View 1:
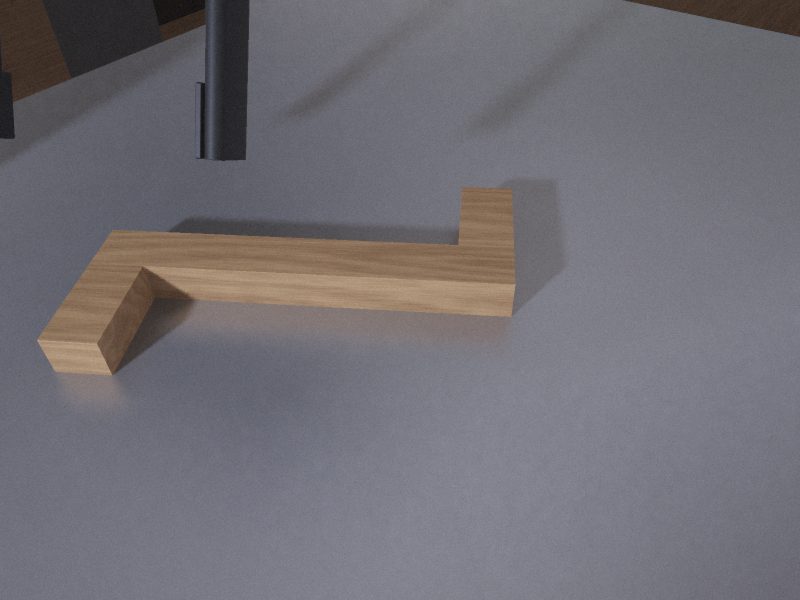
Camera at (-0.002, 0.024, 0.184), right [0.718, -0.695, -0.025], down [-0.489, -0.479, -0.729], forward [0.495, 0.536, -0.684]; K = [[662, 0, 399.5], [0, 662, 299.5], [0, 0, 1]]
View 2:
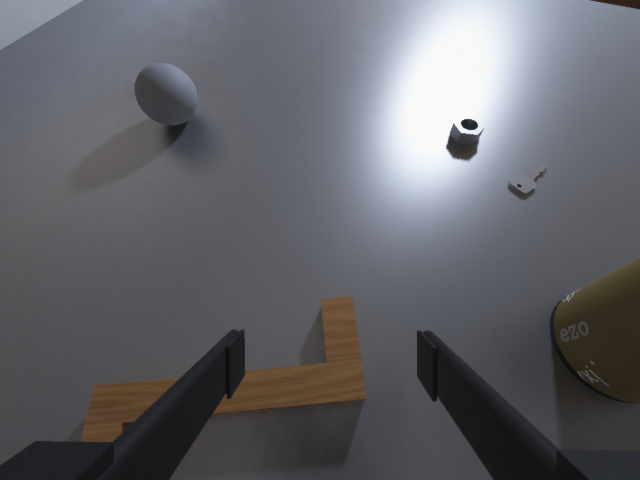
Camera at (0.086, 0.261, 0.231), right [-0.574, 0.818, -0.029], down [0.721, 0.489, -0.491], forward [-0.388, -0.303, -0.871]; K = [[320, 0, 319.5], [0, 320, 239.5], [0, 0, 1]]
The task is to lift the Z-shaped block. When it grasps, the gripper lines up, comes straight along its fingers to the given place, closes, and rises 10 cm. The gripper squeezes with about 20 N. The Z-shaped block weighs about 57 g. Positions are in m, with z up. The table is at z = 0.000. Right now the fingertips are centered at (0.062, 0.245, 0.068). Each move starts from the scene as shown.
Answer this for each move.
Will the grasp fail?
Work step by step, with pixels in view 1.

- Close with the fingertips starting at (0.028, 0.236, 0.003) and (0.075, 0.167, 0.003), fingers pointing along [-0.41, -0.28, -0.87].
Open fingertips: (80, 340) and (290, 370)
Their height above the table: 0.003 m
Way in: a finger hits the Z-shaped block at (84, 276).
Answer: Yes.

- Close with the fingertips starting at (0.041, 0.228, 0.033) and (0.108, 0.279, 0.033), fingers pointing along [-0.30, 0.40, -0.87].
Open fingertips: (95, 274) and (187, 151)
Their height above the table: 0.033 m
Way in: clear.
Between the pads: nothing. They close 0.012 m short of it.
Answer: Yes.

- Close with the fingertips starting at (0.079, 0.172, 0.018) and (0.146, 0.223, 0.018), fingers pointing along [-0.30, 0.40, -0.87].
Open fingertips: (282, 329) and (335, 195)
Their height above the table: 0.018 m
Way in: clear.
The fingers overlap it by 0.006 m from their tips.
Width at the pads: 0.022 m
Once gripped, the pads press on it head-on.
Weight: about 57 g
Center of mass: (304, 271)
The pads can hold that.
Answer: No.

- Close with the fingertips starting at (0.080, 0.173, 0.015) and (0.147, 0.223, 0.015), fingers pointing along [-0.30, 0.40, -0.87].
Open fingertips: (286, 332) and (337, 198)
Their height above the table: 0.015 m
Way in: clear.
The fingers overlap it by 0.009 m from their tips.
Width at the pads: 0.022 m
Once gripped, the pads press on it head-on.
Weight: about 57 g
Center of mass: (304, 271)
The pads can hold that.
Answer: No.

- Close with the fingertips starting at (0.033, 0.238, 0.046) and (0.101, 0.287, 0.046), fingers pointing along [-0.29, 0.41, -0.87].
Open fingertips: (47, 244) and (156, 124)
Their height above the table: 0.046 m
Way in: clear.
Between the pads: nothing. They close 0.027 m short of it.
Answer: Yes.
